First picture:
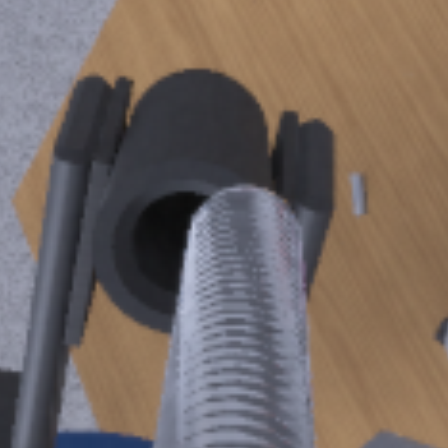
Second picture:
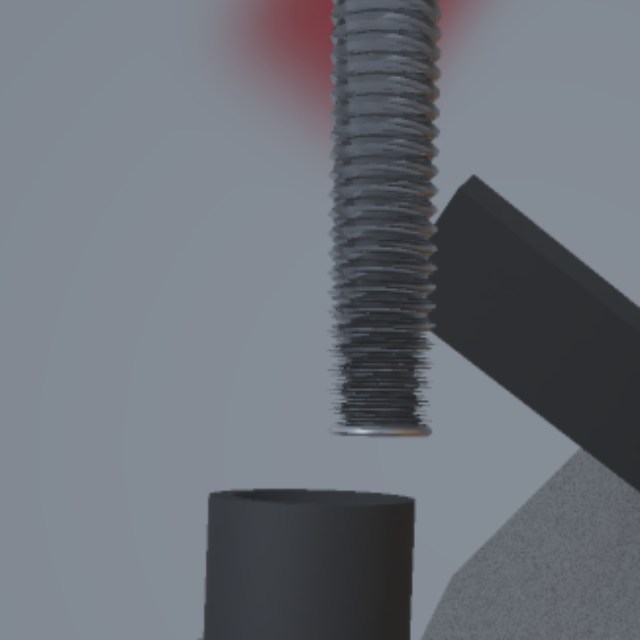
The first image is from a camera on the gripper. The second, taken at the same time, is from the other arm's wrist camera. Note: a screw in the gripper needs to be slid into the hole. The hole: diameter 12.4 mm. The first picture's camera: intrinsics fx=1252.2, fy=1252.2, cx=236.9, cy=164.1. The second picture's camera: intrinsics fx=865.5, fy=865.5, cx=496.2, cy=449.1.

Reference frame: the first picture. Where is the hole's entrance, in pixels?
(184, 249)
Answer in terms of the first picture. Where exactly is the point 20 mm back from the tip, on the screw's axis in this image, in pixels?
(241, 314)
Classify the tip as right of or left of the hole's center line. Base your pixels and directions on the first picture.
Right
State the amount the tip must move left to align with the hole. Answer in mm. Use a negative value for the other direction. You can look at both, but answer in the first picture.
6.5
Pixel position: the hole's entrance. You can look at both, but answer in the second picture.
(314, 496)
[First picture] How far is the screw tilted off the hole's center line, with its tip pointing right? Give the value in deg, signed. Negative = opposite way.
1
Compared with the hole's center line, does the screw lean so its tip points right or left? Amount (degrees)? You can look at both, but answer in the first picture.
1° right
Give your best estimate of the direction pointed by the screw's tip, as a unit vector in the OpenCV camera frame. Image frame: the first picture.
[0.02, -0.30, 0.95]
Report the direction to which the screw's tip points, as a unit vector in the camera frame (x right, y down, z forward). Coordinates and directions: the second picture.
[-0.02, 1.00, 0.04]
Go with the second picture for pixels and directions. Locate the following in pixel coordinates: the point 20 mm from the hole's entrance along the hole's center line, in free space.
(322, 304)
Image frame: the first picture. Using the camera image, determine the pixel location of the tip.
(245, 236)
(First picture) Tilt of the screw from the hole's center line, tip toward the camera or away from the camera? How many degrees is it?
1° toward
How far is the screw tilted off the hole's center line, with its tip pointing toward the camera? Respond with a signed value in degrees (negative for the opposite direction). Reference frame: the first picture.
1
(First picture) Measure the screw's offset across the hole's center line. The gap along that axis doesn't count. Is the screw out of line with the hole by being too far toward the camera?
Yes
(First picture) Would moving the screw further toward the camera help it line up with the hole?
No
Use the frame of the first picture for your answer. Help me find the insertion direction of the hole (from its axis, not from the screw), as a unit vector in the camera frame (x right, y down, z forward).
[0.00, -0.28, 0.96]
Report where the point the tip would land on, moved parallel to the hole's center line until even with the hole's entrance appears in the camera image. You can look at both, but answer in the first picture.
(245, 215)
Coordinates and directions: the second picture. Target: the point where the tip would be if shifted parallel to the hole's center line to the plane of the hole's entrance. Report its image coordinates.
(377, 495)
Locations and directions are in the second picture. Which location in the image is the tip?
(379, 435)
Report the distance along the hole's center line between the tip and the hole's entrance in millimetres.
6.7 mm
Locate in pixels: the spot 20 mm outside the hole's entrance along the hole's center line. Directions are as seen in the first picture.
(176, 320)
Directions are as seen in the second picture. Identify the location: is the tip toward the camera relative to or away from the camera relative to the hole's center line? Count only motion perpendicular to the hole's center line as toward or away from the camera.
Away
